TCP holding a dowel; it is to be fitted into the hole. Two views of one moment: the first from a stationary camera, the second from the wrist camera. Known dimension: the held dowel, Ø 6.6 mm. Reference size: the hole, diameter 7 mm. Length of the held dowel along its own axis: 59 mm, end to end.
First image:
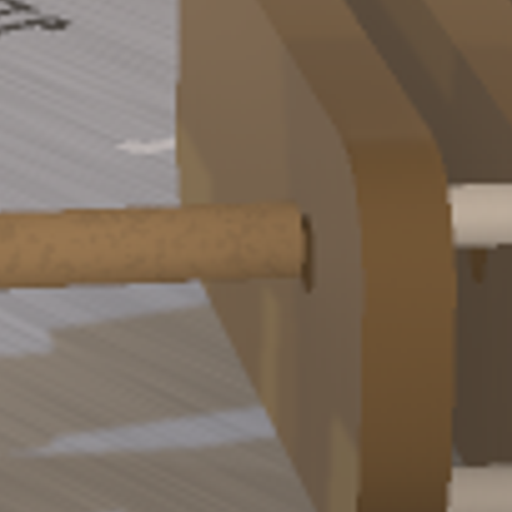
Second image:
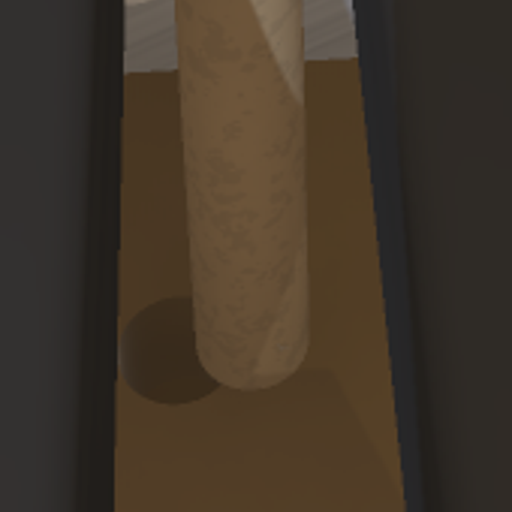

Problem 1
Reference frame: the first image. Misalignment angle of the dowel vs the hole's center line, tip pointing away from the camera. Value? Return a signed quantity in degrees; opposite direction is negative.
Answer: 0

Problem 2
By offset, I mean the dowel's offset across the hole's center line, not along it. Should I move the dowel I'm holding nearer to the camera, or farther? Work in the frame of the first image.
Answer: I should move it nearer.

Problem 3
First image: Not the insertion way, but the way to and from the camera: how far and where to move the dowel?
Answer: 4 mm closer to the camera

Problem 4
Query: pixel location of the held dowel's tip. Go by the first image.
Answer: (295, 239)

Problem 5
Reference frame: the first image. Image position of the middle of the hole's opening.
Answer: (307, 253)

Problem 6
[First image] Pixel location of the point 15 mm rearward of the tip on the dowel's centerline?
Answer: (124, 246)

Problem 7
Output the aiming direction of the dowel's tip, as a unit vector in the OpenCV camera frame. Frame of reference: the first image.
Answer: [0.98, -0.01, 0.17]

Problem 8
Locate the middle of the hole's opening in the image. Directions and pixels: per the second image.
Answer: (178, 349)

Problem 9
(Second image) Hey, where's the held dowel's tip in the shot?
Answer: (252, 338)

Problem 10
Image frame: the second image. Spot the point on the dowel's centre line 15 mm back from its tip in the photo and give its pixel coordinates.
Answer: (245, 163)

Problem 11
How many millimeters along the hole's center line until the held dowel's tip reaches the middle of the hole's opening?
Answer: 0 mm

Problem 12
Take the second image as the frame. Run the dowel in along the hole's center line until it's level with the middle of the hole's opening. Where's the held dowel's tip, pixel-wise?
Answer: (252, 340)

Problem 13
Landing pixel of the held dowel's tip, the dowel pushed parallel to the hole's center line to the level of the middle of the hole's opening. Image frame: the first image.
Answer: (297, 239)

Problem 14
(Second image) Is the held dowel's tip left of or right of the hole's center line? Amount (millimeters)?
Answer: 4 mm right
